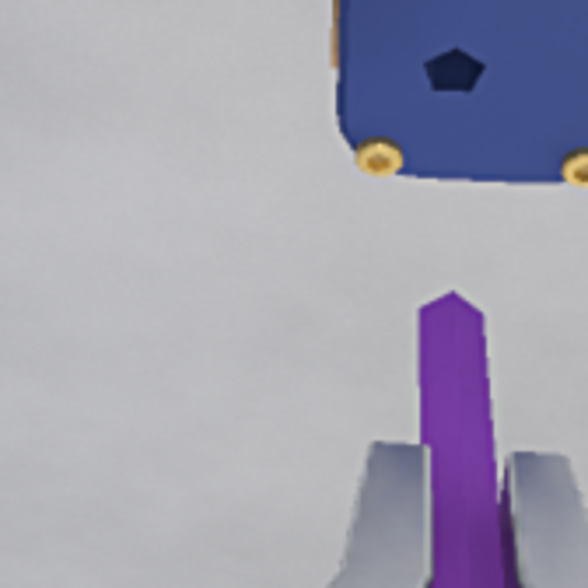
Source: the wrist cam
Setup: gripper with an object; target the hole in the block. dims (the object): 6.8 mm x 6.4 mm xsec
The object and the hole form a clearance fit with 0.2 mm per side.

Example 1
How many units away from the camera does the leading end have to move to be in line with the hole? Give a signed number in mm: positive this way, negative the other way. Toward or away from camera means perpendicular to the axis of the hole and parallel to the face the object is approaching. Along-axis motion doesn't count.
0
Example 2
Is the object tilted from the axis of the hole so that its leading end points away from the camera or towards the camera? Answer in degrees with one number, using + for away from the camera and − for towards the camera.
+20
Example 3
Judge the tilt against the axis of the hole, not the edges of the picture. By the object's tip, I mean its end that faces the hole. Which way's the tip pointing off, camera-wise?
Away from the camera.
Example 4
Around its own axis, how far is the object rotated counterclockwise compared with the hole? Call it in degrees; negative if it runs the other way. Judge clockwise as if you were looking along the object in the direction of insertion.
-2
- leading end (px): [449, 320]
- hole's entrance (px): [454, 71]
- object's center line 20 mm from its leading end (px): [455, 435]
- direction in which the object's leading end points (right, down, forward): [0.05, -0.55, 0.83]
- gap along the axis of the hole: 36 mm
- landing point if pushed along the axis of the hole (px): [454, 71]
